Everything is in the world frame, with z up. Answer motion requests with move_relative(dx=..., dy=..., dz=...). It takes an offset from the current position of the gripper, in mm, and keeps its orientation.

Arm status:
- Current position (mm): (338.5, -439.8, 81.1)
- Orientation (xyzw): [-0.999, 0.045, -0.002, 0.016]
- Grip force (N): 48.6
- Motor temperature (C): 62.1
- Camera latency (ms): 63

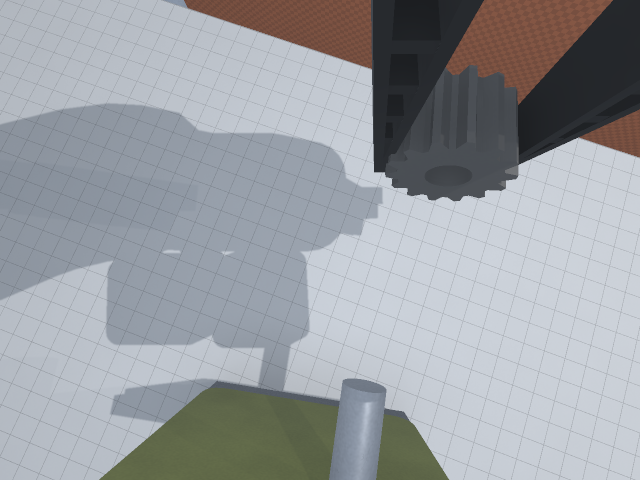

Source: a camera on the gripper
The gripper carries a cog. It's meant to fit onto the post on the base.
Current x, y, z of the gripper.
(338.5, -439.8, 81.1)
